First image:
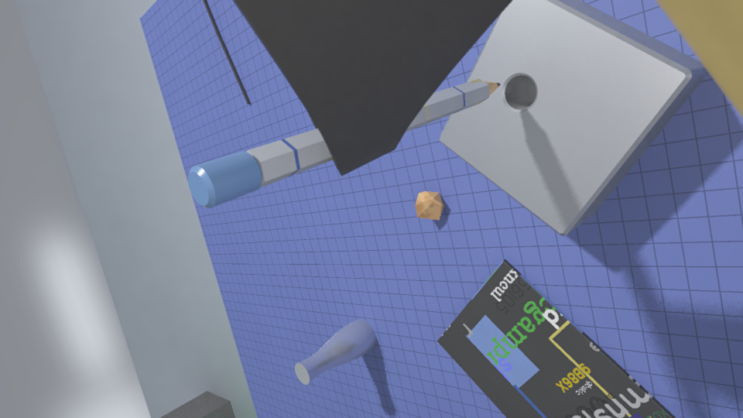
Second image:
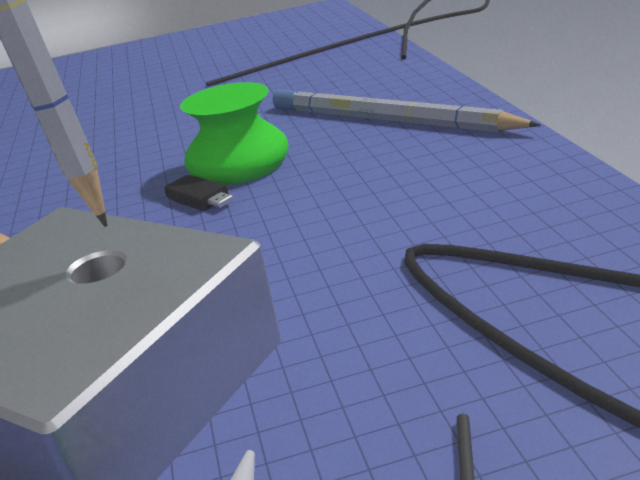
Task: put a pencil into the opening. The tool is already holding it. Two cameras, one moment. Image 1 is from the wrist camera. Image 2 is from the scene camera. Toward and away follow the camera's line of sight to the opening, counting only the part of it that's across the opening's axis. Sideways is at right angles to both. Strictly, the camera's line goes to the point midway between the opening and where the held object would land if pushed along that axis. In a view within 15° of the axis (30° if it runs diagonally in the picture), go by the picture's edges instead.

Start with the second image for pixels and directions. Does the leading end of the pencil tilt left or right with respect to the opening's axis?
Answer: Right
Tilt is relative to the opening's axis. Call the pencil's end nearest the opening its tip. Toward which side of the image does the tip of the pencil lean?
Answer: Right
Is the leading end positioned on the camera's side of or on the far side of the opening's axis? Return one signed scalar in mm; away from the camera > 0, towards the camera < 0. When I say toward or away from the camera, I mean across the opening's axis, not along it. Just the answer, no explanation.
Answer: 2.3
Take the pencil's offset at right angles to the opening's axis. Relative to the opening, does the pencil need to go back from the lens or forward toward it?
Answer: Forward toward the lens, 2.3 mm.
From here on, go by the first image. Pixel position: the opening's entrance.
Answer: (519, 92)
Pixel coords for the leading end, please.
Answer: (499, 84)
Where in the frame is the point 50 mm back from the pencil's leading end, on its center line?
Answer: (434, 106)
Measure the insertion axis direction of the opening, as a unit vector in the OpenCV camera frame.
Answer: [0.68, -0.26, 0.69]
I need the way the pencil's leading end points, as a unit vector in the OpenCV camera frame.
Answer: [0.64, -0.34, 0.69]
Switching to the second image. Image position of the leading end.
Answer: (105, 226)
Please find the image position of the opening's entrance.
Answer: (96, 266)
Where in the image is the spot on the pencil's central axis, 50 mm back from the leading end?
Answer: (26, 49)
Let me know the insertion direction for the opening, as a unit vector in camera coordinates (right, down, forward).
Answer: [0.15, 0.86, 0.49]
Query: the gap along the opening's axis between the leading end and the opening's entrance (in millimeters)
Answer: 9.6 mm
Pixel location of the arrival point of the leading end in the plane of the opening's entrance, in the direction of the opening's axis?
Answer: (116, 256)
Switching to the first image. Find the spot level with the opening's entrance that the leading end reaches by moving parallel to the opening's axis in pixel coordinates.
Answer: (510, 82)
